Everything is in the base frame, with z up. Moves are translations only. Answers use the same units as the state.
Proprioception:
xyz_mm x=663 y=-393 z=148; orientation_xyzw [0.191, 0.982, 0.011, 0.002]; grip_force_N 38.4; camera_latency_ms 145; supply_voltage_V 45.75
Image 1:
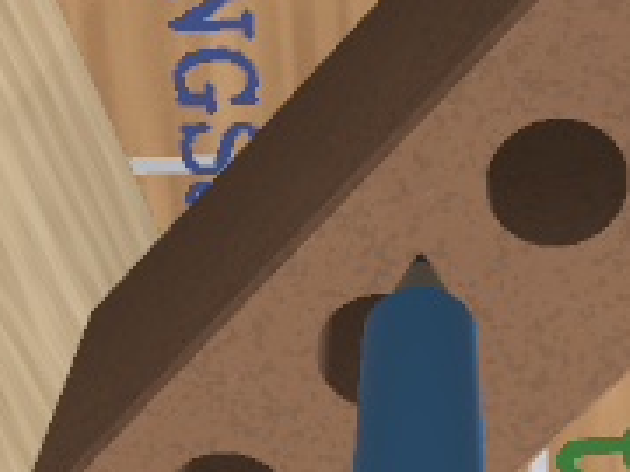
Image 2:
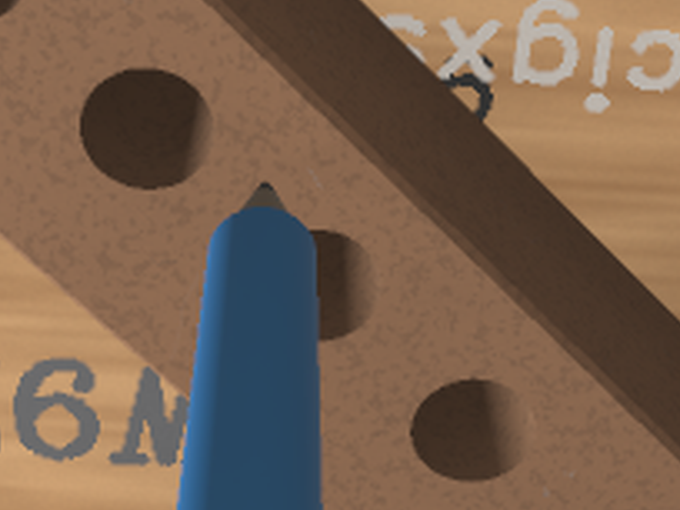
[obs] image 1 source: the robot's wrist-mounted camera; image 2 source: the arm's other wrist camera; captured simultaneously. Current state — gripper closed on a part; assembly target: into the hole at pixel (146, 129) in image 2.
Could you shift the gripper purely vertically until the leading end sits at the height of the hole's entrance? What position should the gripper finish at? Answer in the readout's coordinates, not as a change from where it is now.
x=663 y=-393 z=145
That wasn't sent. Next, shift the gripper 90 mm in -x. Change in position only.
x=-90 y=0 z=0
